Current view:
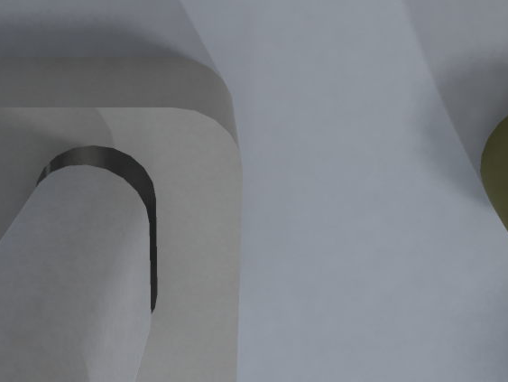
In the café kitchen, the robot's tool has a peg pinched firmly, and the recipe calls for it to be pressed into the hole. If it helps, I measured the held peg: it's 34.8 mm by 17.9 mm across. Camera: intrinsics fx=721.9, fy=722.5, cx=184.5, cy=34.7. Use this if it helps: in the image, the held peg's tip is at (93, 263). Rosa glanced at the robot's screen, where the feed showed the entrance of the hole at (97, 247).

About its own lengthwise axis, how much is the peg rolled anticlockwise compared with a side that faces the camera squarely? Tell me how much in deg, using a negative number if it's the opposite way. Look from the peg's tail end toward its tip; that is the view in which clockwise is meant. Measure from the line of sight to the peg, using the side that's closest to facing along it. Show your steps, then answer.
Across its tip, its midline runs from (44, 257) to (144, 268)
Square to the camera, that would run from (47, 241) to (140, 284)
So it's rolled about 23° anticlockwise
Final answer: 23
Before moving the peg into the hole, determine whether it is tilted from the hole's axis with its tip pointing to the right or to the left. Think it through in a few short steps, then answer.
Tip at (93, 263)
20 mm back along its center line: (49, 361)
If it were straight, that would be at (74, 362)
The difference has a component of 25.1 px to the left
At about 7.99 px/mm, that's 25.1 / 7.99 = 3.1 mm
Its tail end leans asin(3.1 / 20) = 9° that way, so its tip points to the right
Final answer: right
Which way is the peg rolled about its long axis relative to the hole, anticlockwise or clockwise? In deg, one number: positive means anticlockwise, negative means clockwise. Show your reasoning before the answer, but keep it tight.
Across its tip, its midline runs from (44, 257) to (144, 268)
Matched to the hole, that would run from (44, 257) to (144, 268)
So it's rolled about 0°
Final answer: 0
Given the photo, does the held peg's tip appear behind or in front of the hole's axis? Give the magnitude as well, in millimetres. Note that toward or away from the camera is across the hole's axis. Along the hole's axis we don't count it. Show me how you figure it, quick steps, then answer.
Tip at (93, 263), hole at (97, 247)
Gap along the axis ≈ 2.3 mm
Pushed straight in, it lands at (95, 253)
Its miss has a component of 6.4 px away from the viewer
Scale that way ≈ 5.48 px/mm
Offset = 6.4 / 5.48 = 1.2 mm
Final answer: behind, 1.2 mm
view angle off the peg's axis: 40°
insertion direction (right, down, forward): [0.00, -0.33, 0.94]
